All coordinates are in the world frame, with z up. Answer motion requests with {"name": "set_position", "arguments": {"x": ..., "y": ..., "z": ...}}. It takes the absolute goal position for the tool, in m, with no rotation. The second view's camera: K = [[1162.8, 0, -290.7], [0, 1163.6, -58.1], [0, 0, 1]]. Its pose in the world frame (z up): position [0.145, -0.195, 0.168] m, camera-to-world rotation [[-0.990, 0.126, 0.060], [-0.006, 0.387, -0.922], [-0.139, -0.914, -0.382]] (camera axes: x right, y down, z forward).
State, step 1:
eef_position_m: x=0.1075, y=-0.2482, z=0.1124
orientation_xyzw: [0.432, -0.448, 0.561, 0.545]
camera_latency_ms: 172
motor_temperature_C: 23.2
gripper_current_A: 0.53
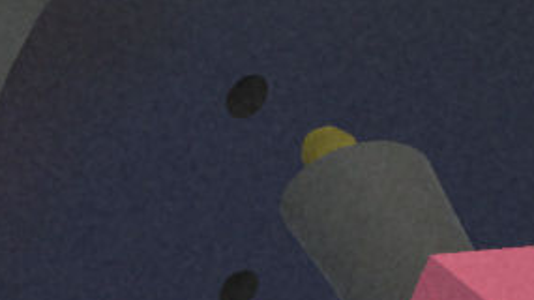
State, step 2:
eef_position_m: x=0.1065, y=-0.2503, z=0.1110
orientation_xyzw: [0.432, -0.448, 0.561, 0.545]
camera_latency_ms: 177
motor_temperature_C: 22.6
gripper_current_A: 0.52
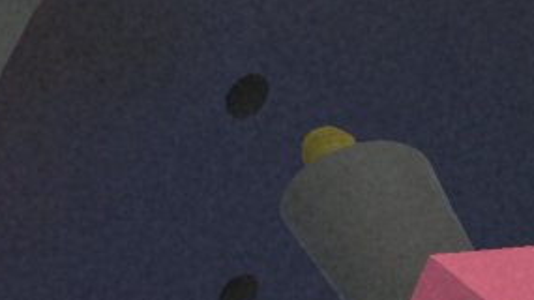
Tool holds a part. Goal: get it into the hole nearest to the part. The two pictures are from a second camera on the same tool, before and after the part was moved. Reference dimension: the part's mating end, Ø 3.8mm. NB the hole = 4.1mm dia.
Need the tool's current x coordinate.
0.1065
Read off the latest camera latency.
177 ms
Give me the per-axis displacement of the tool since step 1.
x=-0.0010, y=-0.0021, z=-0.0014
